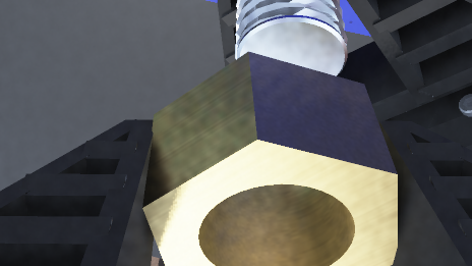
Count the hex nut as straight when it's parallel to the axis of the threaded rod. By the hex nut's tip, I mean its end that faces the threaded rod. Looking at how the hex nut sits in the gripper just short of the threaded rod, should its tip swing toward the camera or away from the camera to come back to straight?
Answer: Its tip should swing 8° toward the camera.

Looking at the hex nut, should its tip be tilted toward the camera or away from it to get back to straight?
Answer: toward

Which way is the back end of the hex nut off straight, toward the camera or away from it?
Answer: Toward the camera, by 8°.

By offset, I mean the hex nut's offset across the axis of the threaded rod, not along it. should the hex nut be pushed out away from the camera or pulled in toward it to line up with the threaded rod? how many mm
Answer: pulled in toward the camera, 3.8 mm

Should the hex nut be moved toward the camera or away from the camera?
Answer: toward the camera

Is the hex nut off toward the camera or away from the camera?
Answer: away from the camera

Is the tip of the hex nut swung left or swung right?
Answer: It's swung left.

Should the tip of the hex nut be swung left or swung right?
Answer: It should be swung right.

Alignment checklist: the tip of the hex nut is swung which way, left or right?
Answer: left

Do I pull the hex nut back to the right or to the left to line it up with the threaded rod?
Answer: right

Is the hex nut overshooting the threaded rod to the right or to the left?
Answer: left
